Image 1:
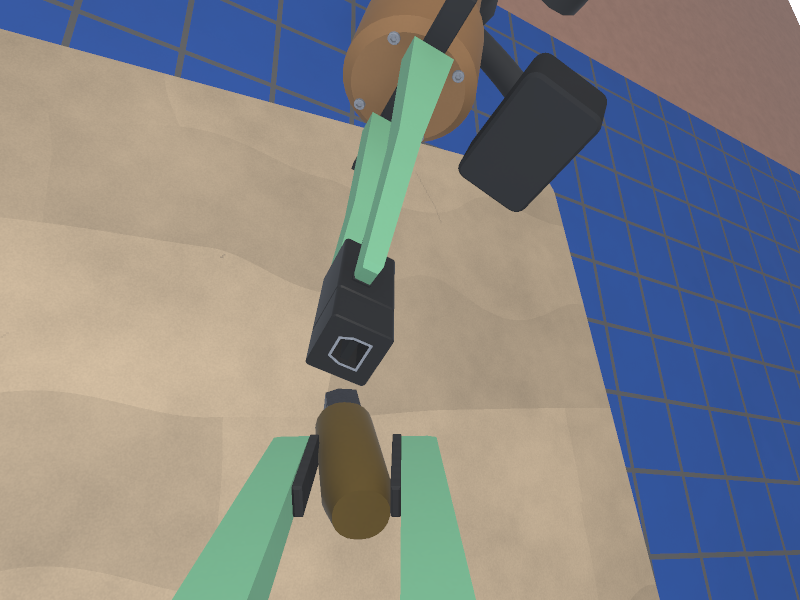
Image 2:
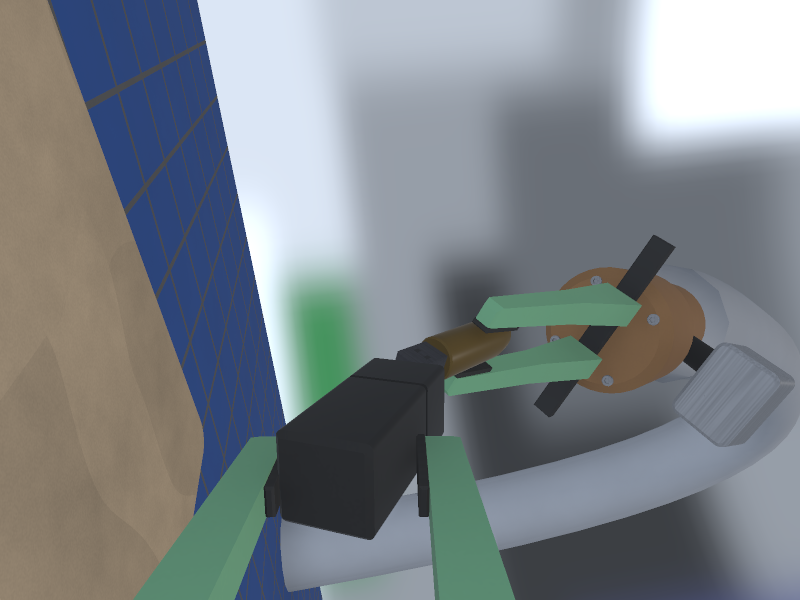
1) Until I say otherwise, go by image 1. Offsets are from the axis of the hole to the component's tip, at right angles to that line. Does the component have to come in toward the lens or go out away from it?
in

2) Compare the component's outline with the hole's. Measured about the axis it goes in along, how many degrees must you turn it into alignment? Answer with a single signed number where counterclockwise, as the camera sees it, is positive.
-20 degrees

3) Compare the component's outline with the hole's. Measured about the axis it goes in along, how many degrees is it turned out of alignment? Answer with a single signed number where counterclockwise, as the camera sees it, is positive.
+20 degrees

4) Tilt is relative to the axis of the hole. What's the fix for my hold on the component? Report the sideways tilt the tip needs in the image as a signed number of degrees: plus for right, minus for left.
8°

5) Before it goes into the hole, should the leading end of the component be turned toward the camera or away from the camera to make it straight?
toward

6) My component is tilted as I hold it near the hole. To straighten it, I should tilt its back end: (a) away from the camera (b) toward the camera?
a

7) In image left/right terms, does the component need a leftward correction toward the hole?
No
